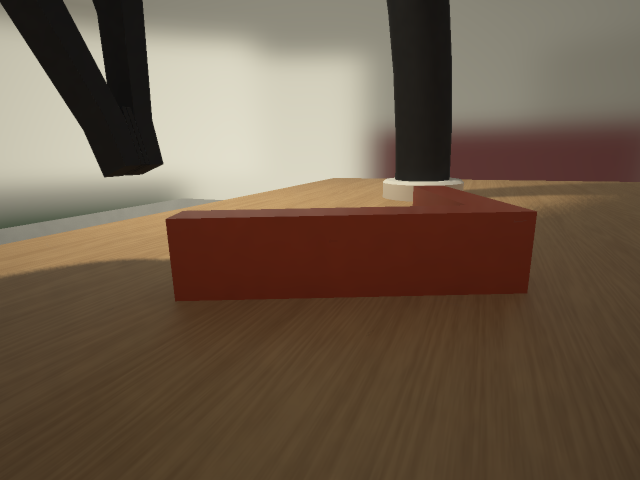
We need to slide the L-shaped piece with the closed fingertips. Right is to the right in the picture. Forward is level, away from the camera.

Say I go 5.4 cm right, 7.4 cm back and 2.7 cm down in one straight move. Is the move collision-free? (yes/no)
no
